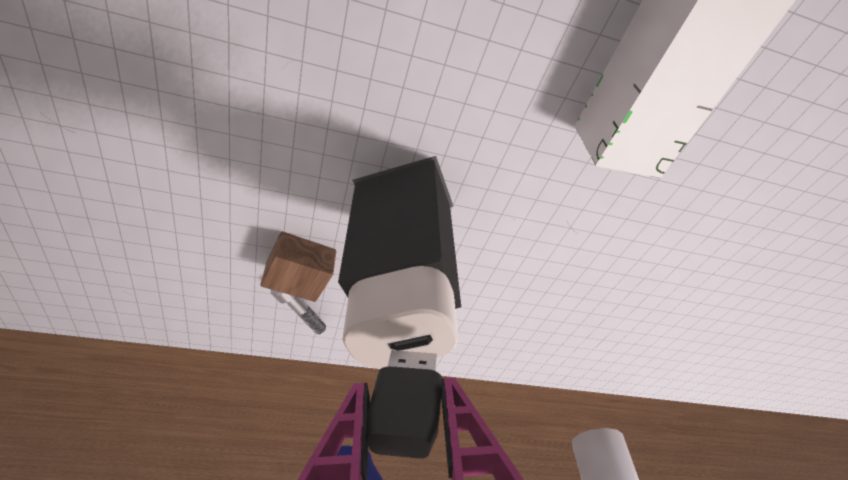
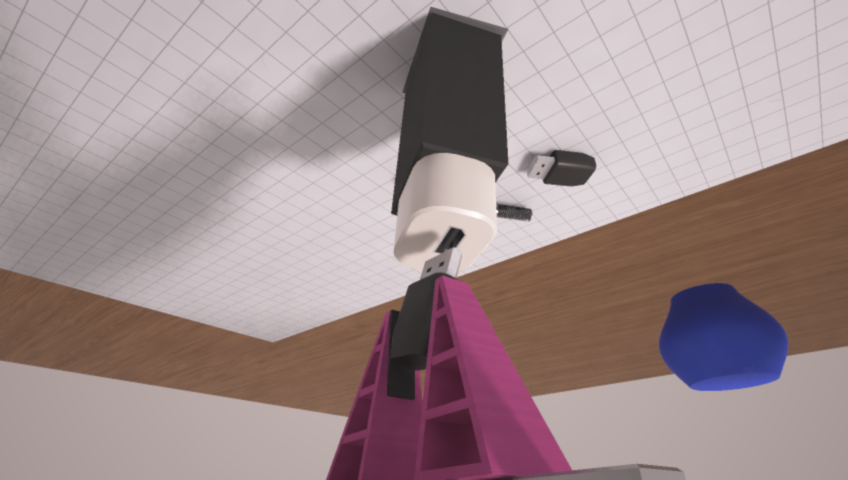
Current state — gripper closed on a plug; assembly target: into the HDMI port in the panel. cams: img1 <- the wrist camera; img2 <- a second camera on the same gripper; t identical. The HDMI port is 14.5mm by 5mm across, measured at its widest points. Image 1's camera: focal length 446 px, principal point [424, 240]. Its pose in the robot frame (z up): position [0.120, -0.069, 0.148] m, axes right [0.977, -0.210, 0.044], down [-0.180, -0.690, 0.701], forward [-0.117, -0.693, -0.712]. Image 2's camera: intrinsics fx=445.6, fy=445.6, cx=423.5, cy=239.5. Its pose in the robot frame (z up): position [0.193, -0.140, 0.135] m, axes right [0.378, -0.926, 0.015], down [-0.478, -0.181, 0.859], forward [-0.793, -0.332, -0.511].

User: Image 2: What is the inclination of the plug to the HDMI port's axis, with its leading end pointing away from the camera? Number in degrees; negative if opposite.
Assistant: -0.7
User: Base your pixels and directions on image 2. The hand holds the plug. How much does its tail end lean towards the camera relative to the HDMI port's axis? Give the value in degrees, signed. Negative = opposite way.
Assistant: -0.7
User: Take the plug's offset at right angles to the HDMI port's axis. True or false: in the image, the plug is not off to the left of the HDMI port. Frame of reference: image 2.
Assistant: False
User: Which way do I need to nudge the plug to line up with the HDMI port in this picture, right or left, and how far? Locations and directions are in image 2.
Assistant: Right, 1.3 mm
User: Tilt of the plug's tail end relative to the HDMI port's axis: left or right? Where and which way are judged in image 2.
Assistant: Left
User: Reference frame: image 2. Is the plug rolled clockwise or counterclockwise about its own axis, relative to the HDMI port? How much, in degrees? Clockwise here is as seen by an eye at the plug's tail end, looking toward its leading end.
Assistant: Clockwise, 16.7 degrees
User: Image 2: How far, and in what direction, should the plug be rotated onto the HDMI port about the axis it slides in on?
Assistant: 16.7 degrees counterclockwise
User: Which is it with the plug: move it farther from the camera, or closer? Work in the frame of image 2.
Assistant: Move it farther from the camera, 2.2 mm.
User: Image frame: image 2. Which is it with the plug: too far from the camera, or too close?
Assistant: Too close to the camera, 2.2 mm.
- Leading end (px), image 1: [414, 356]
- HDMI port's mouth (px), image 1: [411, 343]
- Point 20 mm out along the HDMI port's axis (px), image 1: [411, 401]
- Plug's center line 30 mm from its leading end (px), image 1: [398, 445]
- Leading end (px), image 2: [445, 257]
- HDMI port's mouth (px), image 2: [450, 241]
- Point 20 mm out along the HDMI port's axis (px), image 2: [448, 305]
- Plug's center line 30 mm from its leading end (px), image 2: [416, 361]
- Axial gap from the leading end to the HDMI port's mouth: 6.6 mm
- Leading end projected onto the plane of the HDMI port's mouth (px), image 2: [446, 237]
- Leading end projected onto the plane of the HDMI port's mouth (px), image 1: [414, 338]
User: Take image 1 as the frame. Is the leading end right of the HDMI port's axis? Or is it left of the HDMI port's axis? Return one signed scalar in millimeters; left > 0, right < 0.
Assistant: -1.0
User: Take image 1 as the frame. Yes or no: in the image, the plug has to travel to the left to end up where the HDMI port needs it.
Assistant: Yes
